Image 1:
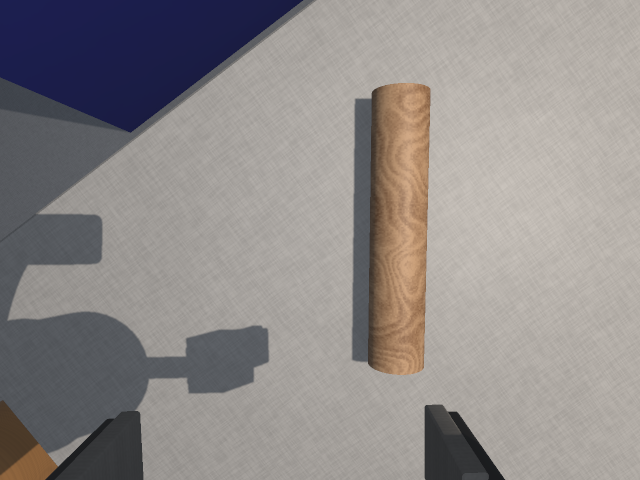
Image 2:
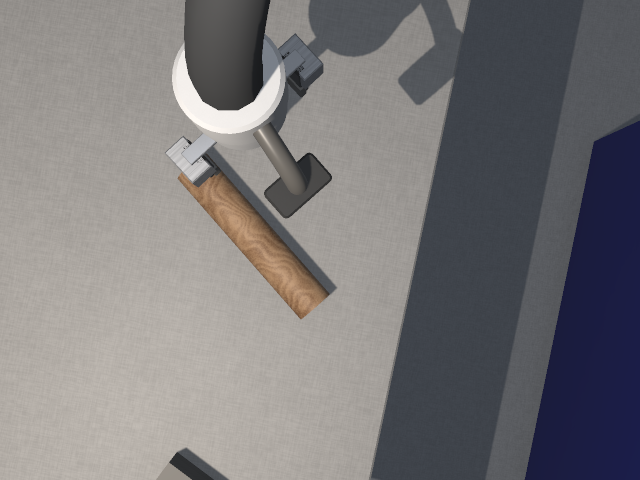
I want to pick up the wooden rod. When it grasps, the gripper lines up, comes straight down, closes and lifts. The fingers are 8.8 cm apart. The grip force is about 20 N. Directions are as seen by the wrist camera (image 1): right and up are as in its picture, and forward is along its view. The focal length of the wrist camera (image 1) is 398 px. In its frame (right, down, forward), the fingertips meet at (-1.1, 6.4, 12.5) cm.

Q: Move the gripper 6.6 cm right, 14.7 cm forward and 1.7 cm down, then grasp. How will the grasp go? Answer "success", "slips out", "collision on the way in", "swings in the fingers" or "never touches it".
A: success

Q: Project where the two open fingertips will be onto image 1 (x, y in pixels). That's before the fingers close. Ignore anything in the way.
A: (335, 360) and (464, 357)

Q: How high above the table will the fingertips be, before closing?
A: 1.7 cm
